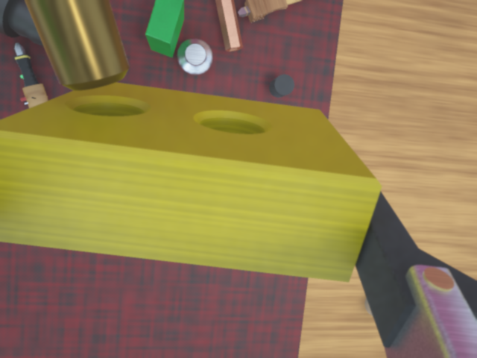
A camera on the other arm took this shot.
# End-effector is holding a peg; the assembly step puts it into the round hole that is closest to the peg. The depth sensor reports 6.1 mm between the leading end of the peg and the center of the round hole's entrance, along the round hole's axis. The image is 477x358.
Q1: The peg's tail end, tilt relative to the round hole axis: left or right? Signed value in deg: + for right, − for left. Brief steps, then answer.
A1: Leading end at (98, 82)
10 mm back along its center line: (82, 38)
If it were straight, that would be at (96, 37)
The difference has a component of 14.2 px left
At about 4.89 px/mm, that's 14.2 / 4.89 = 2.9 mm
Its tail end leans asin(2.9 / 10) = 17° that way, so its leading end points right
=> -17

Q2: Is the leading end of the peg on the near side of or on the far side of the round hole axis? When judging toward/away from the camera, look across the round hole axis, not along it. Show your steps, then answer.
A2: Leading end at (98, 82), round hole at (109, 104)
Gap along the axis ≈ 6.1 mm
Pushed straight in, it lands at (99, 108)
Its miss has a component of 3.7 px to the near side
Scale that way ≈ 1.04 px/mm
Offset = 3.7 / 1.04 = 3.6 mm
=> Near side

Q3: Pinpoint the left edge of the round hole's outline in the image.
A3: (72, 103)

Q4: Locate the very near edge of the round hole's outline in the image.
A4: (110, 114)

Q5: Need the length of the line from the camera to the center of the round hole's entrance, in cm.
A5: 9.5 cm

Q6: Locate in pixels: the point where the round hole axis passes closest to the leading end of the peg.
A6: (109, 80)
